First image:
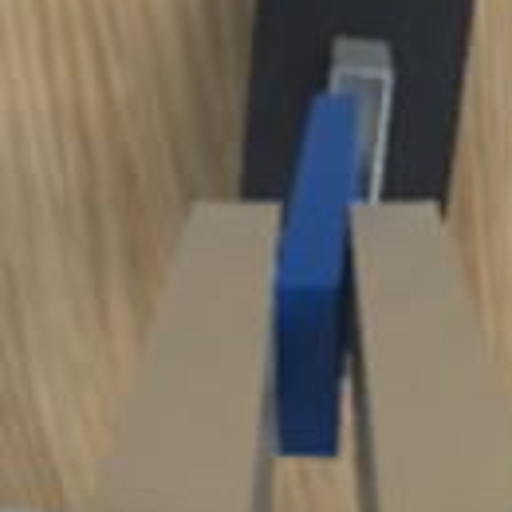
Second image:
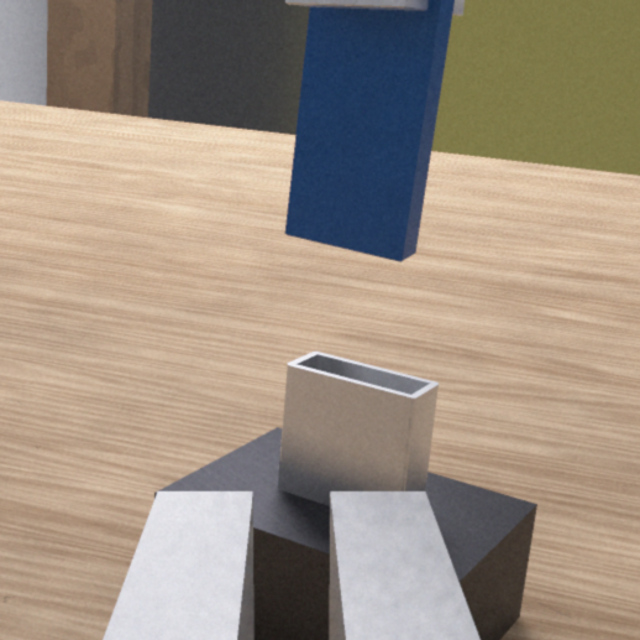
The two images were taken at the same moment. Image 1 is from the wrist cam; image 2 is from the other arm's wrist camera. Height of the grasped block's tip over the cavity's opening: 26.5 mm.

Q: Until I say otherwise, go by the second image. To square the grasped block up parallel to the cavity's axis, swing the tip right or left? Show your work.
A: Tip at (349, 244)
30 mm back along its center line: (370, 88)
If it were straight, that would be at (364, 87)
The difference has a component of 5.9 px right
At about 5.38 px/mm, that's 5.9 / 5.38 = 1.1 mm
Its back end leans asin(1.1 / 30) = 2° that way, so its tip points left
Final answer: right
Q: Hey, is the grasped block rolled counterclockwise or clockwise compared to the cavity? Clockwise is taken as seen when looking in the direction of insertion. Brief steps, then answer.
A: Across its tip, its midline runs from (292, 231) to (408, 258)
Matched to the cavity, that would run from (295, 230) to (406, 260)
So it's rolled about 5° counterclockwise
Final answer: counterclockwise
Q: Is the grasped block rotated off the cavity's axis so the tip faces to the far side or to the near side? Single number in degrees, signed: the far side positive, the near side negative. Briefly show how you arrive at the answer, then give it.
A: If it were straight, the grasped block would be seen about 78° from end-on
It's seen about 75° from end-on
Its back end leans 78 - 75 = 3° to the near side, so its tip points to the far side
Final answer: 3
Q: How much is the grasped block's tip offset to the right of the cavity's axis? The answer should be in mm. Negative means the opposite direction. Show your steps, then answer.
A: Tip at (349, 244), cavity at (362, 373)
Gap along the axis ≈ 26.5 mm
Pushed straight in, it lands at (337, 373)
Its miss has a component of 24.7 px left
Scale that way ≈ 4.95 px/mm
Offset = 24.7 / 4.95 = 5.0 mm
Final answer: -5.0
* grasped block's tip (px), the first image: (336, 161)
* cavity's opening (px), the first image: (354, 139)
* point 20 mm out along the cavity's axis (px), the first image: (355, 171)
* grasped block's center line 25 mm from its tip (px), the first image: (328, 220)
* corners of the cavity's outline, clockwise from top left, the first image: (338, 73), (384, 78), (370, 202), (325, 198)
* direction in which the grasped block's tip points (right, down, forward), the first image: [0.07, -0.29, 0.95]
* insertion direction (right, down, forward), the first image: [0.03, -0.24, 0.97]
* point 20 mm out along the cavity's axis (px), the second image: (372, 277)
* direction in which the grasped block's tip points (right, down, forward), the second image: [-0.11, 0.93, 0.36]
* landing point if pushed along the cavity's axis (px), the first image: (338, 119)
